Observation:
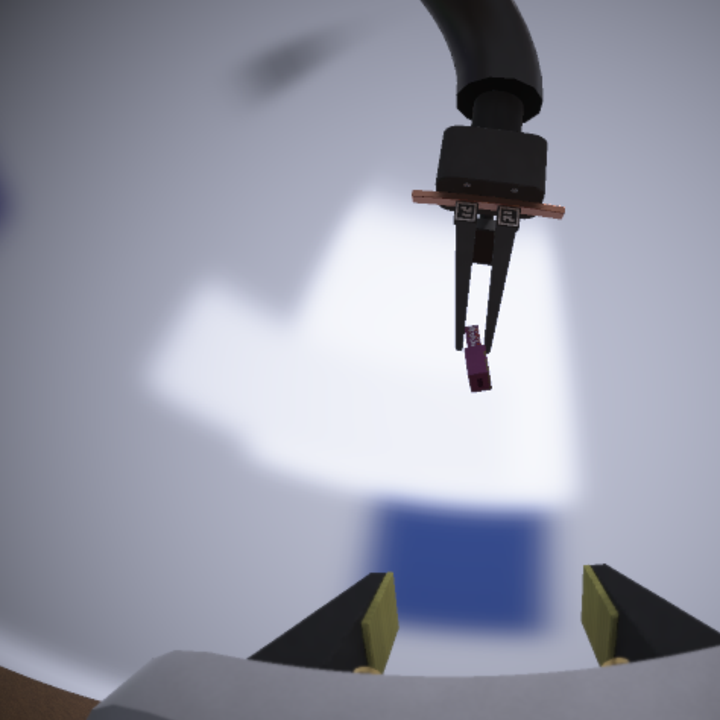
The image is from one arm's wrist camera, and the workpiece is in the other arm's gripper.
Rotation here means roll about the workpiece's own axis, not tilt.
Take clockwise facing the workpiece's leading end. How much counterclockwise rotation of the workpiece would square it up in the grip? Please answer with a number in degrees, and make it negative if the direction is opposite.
-12
